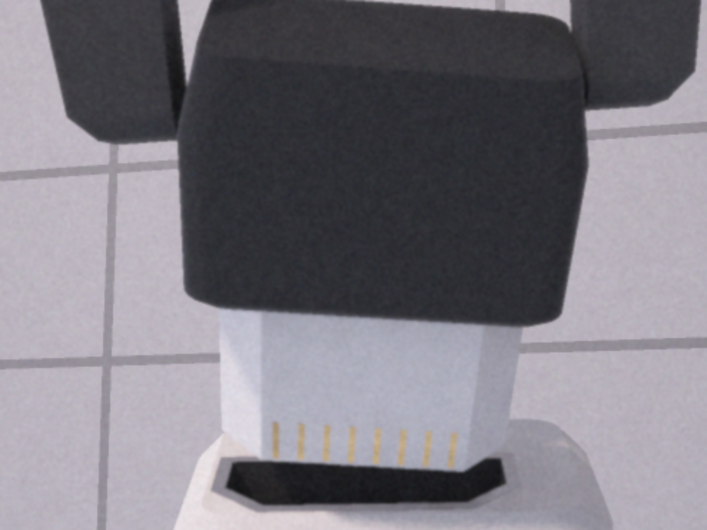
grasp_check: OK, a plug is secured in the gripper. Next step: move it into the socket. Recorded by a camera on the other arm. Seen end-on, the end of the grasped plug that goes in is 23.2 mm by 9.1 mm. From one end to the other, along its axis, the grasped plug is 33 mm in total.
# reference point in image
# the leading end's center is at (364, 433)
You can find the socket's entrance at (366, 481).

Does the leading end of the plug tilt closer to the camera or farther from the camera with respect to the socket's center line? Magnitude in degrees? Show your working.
If it were straight, the plug would be seen about 69° from end-on
It's seen about 53° from end-on
Its back end leans 69 - 53 = 16° closer to the camera, so its leading end points farther from the camera
Final answer: 16° farther

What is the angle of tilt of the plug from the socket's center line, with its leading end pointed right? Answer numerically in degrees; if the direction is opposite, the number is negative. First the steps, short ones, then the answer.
Leading end at (364, 433)
30 mm back along its center line: (388, 75)
If it were straight, that would be at (354, 47)
The difference has a component of 32.1 px right
At about 14.32 px/mm, that's 32.1 / 14.32 = 2.2 mm
Its back end leans asin(2.2 / 30) = 4° that way, so its leading end points left
Final answer: -4

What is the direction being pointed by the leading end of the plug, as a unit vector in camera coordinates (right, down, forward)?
[-0.07, 0.76, 0.64]

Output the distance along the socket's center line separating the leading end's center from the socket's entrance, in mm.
4.3

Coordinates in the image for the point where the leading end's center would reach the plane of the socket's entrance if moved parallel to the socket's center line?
(365, 481)
